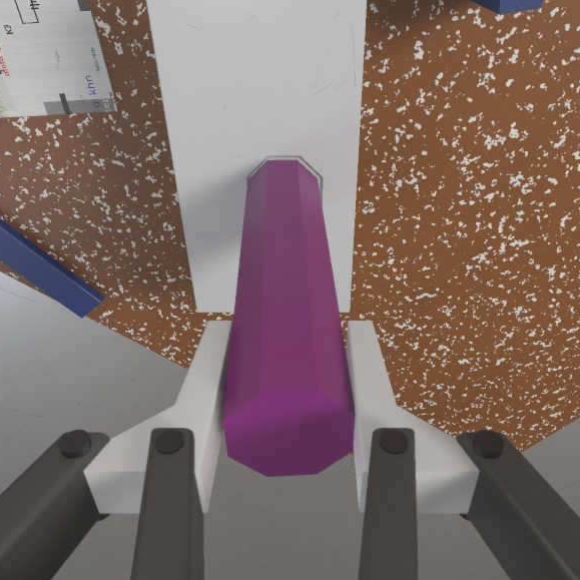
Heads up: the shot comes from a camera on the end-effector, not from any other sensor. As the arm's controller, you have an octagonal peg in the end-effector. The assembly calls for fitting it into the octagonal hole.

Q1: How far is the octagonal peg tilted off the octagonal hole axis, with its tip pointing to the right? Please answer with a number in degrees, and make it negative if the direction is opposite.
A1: -3
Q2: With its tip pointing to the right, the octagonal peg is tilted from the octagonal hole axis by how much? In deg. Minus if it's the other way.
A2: -3
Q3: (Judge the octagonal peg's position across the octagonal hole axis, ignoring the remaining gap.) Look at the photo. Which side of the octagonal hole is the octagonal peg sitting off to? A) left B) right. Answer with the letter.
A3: A
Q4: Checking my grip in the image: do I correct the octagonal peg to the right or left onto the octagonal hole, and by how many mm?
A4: Right, 1 mm
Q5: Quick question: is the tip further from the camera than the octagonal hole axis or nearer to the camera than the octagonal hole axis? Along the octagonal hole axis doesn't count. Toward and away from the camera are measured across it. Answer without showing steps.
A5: Nearer
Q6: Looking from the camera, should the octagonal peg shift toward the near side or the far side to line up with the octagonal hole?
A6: Far side
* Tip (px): x=283, y=192
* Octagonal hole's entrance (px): x=284, y=192
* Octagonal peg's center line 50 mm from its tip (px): x=285, y=272
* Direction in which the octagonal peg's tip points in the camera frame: [-0.06, -0.58, 0.81]
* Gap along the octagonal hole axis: 2 mm
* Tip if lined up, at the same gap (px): x=284, y=194
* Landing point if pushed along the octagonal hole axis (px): x=283, y=189
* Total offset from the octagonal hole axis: 1 mm
